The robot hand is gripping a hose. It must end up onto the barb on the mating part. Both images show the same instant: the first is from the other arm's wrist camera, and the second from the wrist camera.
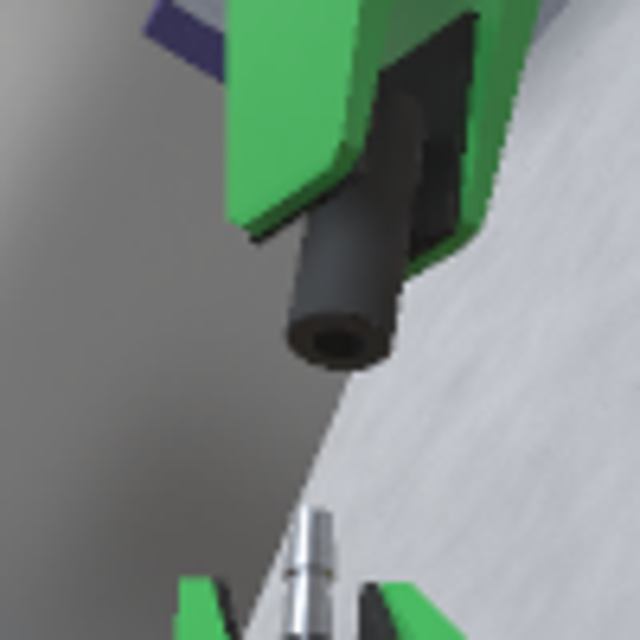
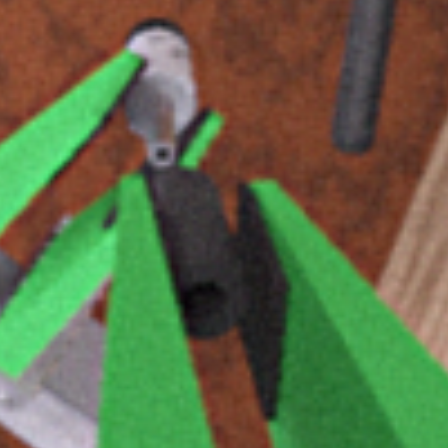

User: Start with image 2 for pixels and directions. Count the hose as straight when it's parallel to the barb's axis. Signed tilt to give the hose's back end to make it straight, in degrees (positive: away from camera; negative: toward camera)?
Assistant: -5°

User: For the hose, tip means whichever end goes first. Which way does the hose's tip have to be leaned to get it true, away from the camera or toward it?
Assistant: Away

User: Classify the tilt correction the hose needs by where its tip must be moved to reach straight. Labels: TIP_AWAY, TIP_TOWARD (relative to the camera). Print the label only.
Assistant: TIP_AWAY

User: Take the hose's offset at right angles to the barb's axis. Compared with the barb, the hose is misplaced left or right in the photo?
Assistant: Right

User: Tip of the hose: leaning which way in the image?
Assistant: Left
